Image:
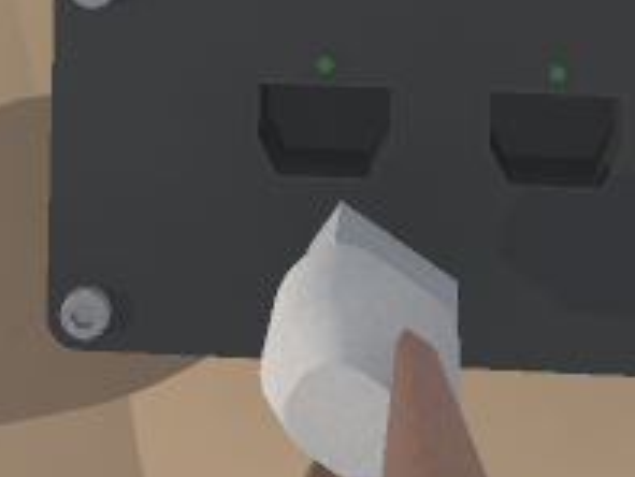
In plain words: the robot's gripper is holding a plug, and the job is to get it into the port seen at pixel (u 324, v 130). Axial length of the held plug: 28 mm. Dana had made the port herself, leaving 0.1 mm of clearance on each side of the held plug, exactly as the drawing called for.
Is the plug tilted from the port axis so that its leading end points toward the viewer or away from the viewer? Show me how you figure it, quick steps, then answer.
If it were straight, the plug would be seen about 26° from end-on
It's seen about 29° from end-on
Its rear end leans 29 - 26 = 3° away from the viewer, so its leading end points toward the viewer
So: toward
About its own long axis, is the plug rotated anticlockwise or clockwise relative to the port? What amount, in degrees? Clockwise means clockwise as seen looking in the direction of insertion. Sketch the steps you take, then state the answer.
Across its leading end, its midline runs from [314, 238] to [429, 318]
Matched to the port, that would run from [302, 275] to [442, 281]
So it's rolled about 33° clockwise
So: 33° clockwise
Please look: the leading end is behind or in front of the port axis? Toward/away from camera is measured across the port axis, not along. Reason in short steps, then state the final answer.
Leading end at [372, 278], port at [324, 130]
Gap along the axis ≈ 11.7 mm
Pushed straight in, it lands at [376, 235]
Its miss has a component of 93.4 px away from the viewer
Scale that way ≈ 7.52 px/mm
Offset = 93.4 / 7.52 = 12.4 mm
So: behind
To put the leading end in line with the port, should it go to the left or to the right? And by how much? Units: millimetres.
9.2 mm left
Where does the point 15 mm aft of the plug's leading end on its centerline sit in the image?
[364, 350]
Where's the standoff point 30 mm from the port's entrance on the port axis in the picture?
[299, 231]
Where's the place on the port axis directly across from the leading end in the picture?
[315, 165]
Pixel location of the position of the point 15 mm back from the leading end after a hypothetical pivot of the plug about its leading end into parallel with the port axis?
[364, 343]
